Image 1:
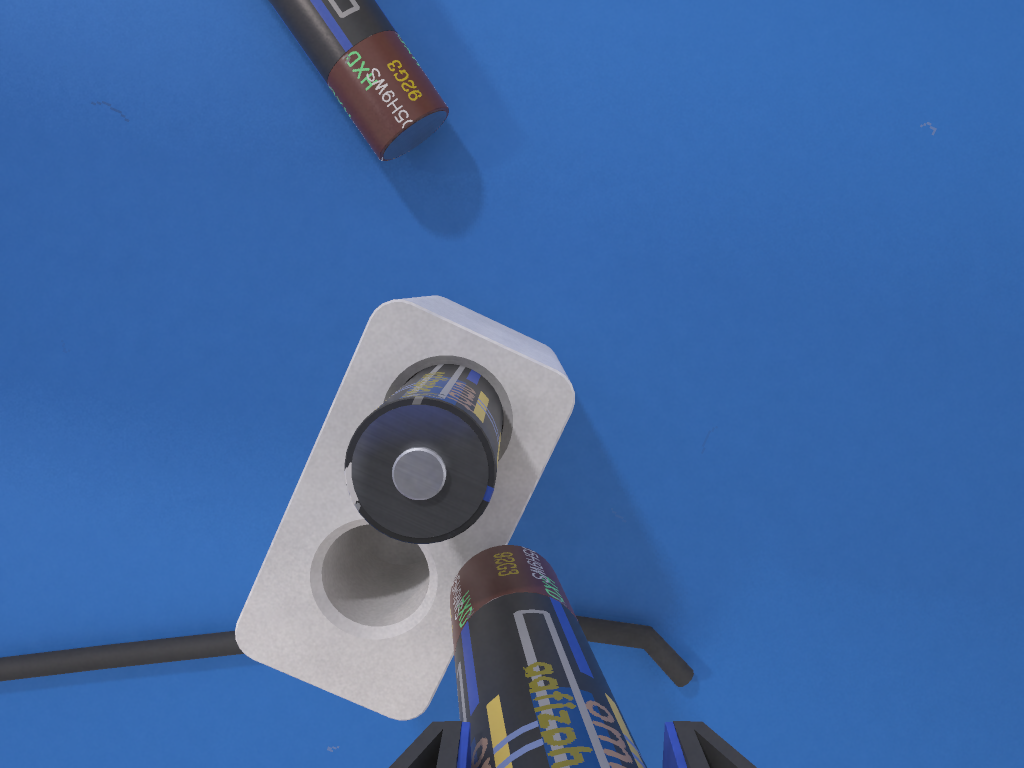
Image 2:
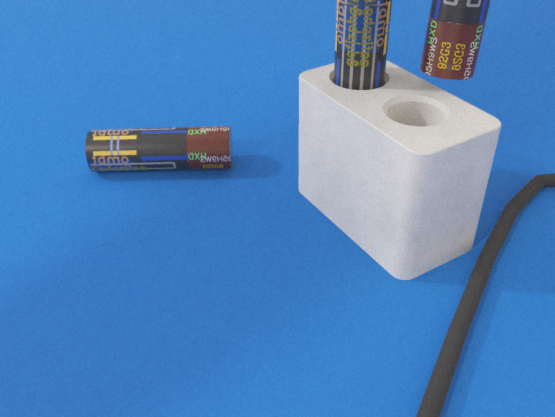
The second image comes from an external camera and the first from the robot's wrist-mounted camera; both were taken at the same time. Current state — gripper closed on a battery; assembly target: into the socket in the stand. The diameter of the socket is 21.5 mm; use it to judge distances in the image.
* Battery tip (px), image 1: (505, 597)
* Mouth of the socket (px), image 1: (373, 579)
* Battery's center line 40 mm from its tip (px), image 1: (540, 727)
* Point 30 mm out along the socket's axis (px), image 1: (333, 660)
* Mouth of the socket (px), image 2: (416, 110)
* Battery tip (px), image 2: (446, 72)
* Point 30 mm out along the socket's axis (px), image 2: (426, 32)
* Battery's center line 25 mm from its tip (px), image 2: (459, 7)
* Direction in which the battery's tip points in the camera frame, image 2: [-0.05, 0.86, 0.51]
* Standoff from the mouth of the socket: 0.56 cm
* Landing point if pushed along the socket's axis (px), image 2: (444, 84)
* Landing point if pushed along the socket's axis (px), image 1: (505, 584)

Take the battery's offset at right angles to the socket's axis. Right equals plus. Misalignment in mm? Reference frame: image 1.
25.4 mm

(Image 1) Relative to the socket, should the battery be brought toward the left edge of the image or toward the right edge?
It should be brought toward the left edge.

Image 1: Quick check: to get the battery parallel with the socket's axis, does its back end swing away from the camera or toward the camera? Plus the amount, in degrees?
Away, 2°

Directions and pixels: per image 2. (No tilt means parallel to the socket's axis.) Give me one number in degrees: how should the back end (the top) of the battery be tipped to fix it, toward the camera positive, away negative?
+7°

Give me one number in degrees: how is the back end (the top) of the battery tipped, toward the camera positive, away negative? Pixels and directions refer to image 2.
-7°
